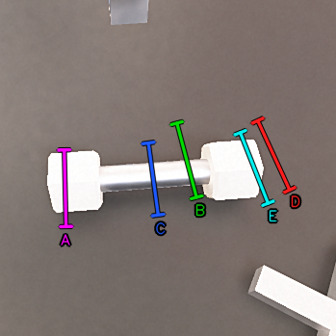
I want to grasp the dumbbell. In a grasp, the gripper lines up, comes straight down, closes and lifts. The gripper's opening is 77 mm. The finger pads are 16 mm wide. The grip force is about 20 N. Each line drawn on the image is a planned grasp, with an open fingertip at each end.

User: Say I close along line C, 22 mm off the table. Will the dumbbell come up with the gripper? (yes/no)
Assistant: yes
